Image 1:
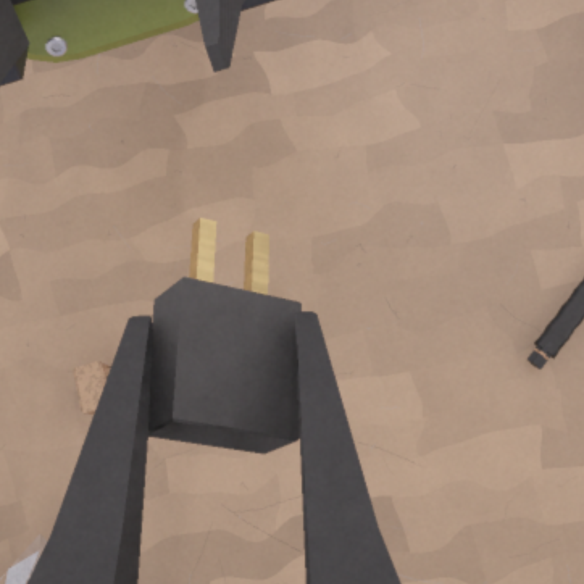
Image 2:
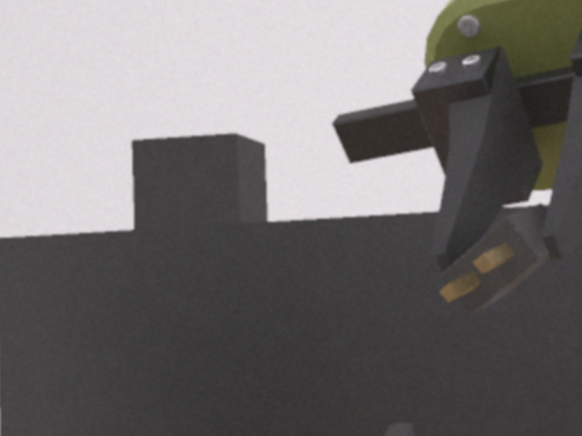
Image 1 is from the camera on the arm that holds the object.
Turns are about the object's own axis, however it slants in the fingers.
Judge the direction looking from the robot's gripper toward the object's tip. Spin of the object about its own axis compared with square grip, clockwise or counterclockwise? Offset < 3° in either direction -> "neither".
Clockwise

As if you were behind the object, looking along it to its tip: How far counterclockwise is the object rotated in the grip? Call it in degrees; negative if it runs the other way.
-29

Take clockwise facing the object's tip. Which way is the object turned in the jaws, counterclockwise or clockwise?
Counterclockwise
